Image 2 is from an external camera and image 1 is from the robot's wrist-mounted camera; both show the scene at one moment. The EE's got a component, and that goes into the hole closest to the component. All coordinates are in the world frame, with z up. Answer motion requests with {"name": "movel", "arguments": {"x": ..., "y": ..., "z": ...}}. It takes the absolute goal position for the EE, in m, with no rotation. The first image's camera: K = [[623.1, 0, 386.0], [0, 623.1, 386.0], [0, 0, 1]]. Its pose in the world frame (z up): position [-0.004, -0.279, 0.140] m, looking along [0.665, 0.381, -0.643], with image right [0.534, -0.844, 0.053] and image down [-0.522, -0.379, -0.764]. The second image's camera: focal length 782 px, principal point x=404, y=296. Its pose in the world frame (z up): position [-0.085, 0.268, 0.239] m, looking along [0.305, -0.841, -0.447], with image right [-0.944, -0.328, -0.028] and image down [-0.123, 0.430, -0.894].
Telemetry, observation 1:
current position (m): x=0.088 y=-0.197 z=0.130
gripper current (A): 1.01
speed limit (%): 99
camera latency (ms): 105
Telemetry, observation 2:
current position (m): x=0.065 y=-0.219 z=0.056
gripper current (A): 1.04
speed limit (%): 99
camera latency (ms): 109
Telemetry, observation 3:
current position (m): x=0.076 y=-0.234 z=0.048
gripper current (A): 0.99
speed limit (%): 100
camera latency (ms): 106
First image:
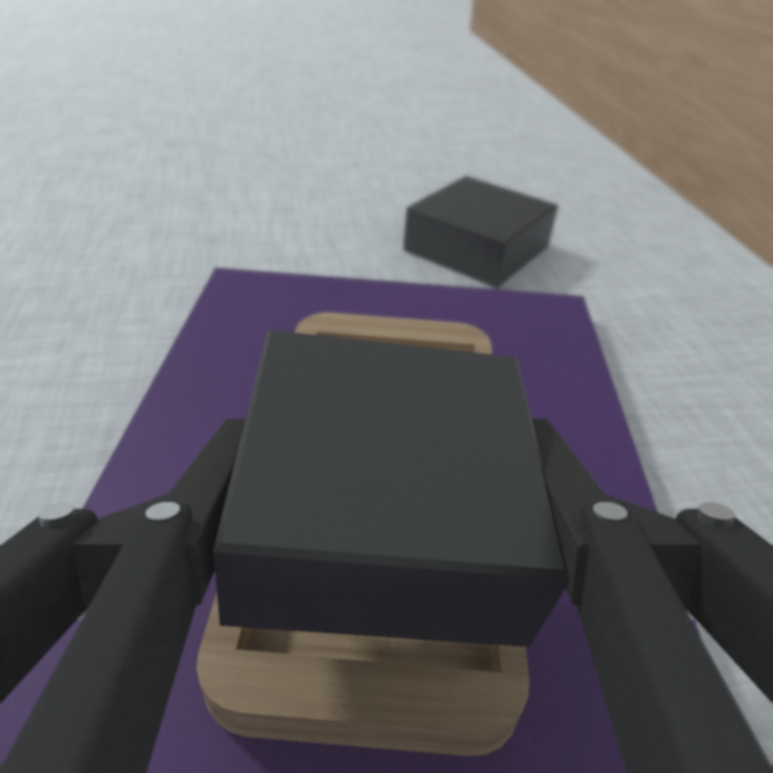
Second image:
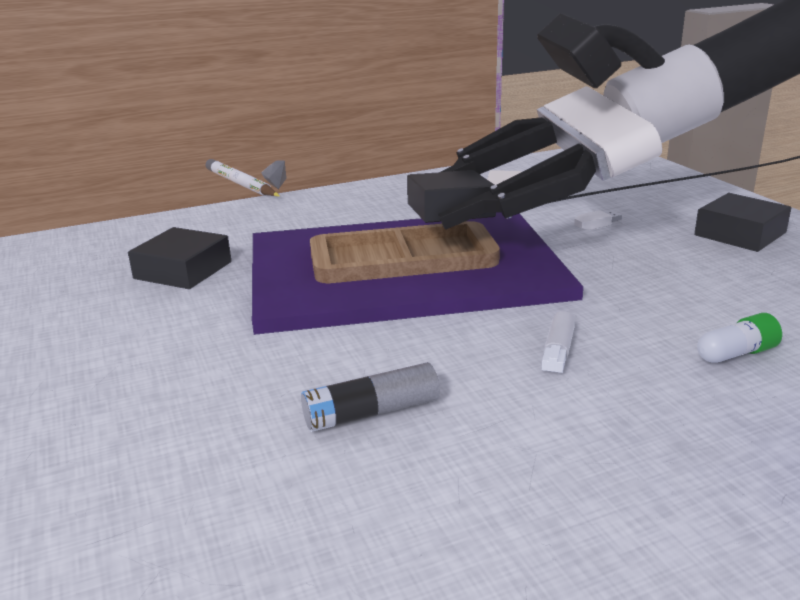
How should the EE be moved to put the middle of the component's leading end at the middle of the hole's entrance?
{"name": "movel", "arguments": {"x": 0.082, "y": -0.231, "z": 0.026}}
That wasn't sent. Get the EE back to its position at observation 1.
{"name": "movel", "arguments": {"x": 0.088, "y": -0.197, "z": 0.130}}
